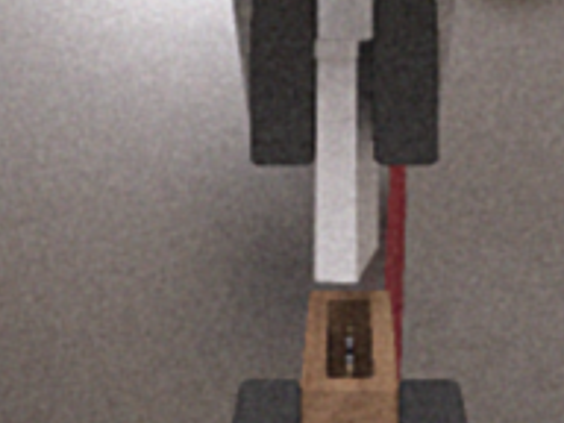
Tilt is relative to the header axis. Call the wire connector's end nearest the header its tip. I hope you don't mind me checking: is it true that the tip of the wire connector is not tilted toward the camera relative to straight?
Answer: No
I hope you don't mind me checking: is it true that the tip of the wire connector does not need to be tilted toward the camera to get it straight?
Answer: Yes
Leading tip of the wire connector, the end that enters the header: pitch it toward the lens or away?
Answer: Away
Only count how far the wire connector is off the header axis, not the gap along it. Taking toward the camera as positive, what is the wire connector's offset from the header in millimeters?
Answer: -4.9 mm
